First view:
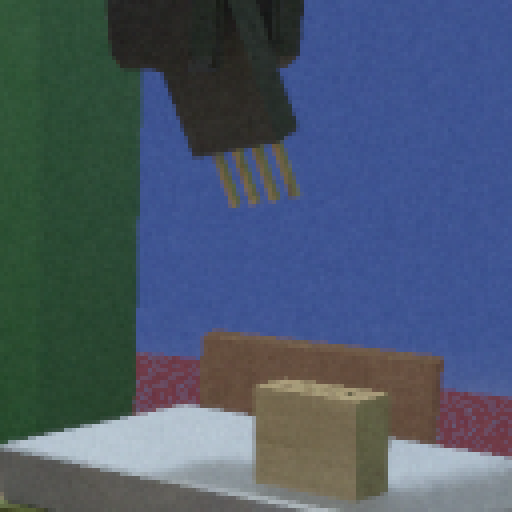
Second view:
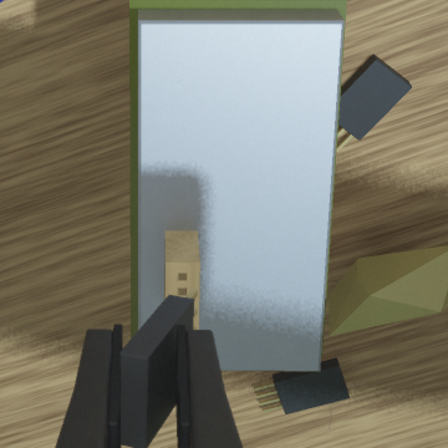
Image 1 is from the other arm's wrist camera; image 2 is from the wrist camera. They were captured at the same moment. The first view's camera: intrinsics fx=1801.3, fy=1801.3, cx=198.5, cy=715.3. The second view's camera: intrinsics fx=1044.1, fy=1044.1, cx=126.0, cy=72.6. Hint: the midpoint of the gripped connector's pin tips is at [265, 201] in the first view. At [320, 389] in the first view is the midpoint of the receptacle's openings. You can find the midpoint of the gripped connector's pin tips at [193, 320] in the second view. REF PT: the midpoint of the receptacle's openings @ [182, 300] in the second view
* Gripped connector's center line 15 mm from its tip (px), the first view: [225, 88]
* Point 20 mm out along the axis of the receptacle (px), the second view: [185, 360]
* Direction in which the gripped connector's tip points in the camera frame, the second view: [0.35, -0.17, 0.92]
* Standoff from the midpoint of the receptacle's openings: 23.0 mm
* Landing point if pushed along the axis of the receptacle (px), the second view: [189, 254]
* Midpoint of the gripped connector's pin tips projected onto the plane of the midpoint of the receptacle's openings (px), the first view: [266, 379]
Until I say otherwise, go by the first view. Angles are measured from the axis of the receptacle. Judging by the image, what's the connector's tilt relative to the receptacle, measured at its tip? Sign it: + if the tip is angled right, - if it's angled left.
19°
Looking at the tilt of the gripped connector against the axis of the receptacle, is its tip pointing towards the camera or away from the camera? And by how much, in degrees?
Away, 9°
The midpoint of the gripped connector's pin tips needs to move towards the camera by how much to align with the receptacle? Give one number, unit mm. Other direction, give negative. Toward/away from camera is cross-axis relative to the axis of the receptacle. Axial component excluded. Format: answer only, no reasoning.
+7.7
